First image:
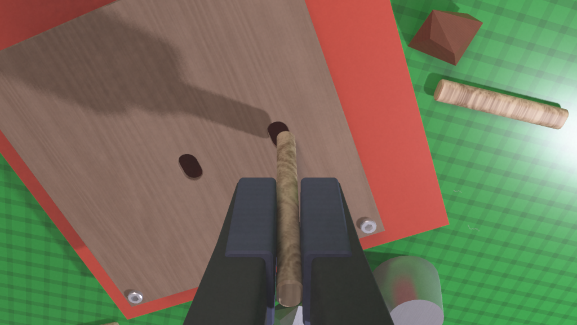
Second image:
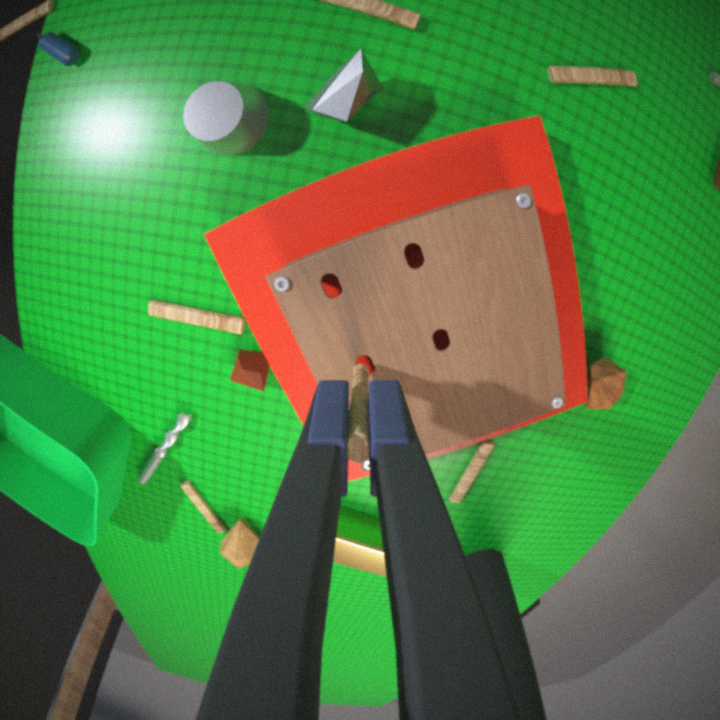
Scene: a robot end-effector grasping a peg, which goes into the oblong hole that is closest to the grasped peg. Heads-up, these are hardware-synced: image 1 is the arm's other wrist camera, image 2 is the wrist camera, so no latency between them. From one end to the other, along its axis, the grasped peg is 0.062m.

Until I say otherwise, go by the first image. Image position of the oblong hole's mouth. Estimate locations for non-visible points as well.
(279, 135)
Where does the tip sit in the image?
(285, 142)
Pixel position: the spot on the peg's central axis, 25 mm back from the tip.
(287, 190)
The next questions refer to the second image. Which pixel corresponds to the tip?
(361, 374)
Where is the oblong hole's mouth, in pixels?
(365, 366)
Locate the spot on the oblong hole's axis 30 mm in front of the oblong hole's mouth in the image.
(367, 403)
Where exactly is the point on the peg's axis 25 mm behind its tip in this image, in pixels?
(360, 397)
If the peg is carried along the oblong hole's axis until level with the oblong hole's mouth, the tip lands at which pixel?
(360, 367)
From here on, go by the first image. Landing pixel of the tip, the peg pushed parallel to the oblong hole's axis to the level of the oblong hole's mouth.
(285, 134)
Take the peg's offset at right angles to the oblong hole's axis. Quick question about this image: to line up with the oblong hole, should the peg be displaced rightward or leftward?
It should be displaced leftward.
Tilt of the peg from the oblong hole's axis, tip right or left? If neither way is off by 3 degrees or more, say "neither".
neither
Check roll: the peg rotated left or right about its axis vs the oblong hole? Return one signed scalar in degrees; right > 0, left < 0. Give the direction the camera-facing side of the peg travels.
21
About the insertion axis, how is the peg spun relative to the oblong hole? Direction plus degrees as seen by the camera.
CW 21°
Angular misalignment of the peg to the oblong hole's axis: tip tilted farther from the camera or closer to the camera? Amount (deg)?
10 degrees closer
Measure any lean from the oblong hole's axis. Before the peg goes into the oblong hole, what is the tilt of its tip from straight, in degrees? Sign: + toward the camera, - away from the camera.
+10°
